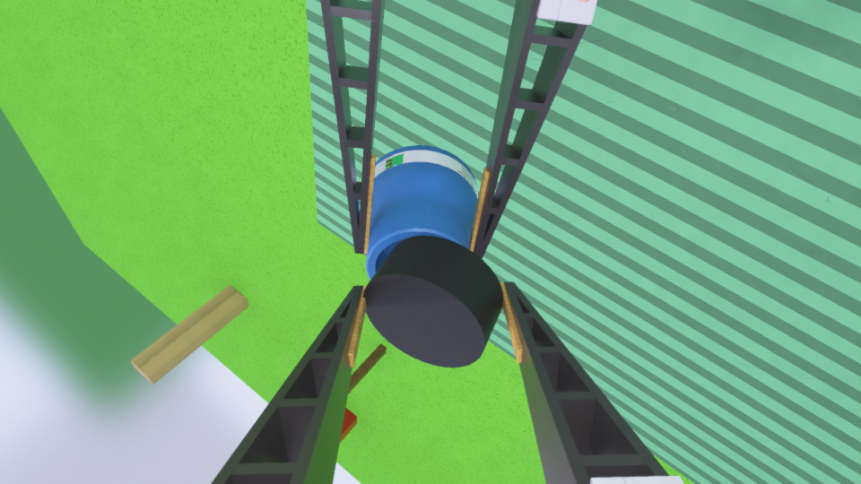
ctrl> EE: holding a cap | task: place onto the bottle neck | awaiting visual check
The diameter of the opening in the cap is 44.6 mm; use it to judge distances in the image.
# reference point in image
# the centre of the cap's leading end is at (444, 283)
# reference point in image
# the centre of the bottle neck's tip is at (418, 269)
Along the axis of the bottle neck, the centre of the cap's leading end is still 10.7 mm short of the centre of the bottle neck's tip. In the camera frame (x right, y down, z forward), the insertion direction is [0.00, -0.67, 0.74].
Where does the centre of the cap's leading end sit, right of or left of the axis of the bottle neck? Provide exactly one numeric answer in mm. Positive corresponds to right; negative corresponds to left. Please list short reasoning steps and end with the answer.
Leading end at (444, 283), bottle neck at (418, 269)
Gap along the axis ≈ 10.7 mm
Pushed straight on, it lands at (443, 263)
Its miss has a component of 25.5 px right
Scale that way ≈ 2.48 px/mm
Offset = 25.5 / 2.48 = 10.3 mm
=> 10.3
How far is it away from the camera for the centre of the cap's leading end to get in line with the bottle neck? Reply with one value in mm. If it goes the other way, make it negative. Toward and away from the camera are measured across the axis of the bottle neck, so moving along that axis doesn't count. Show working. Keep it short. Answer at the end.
Leading end at (444, 283), bottle neck at (418, 269)
Gap along the axis ≈ 10.7 mm
Pushed straight on, it lands at (443, 263)
Its miss has a component of 5.6 px toward the camera
Scale that way ≈ 1.75 px/mm
Offset = 5.6 / 1.75 = 3.2 mm
=> 3.2
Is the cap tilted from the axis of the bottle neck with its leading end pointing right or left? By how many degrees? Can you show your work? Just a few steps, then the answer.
Leading end at (444, 283)
20 mm back along its center line: (422, 321)
If it were straight, that would be at (445, 324)
The difference has a component of 22.6 px left
At about 2.8 px/mm, that's 22.6 / 2.8 = 8.1 mm
Its back end leans asin(8.1 / 20) = 24° that way, so its leading end points right
=> right, 24 degrees
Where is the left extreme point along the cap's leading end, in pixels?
(389, 265)
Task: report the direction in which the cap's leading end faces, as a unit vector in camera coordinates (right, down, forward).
[0.41, -0.63, 0.67]
